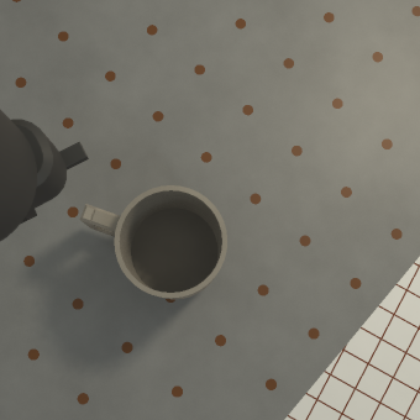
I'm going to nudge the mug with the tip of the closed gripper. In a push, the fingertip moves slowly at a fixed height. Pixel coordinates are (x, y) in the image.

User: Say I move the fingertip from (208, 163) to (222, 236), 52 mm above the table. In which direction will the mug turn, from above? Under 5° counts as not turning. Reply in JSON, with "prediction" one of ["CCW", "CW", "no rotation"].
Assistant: {"prediction": "CW"}
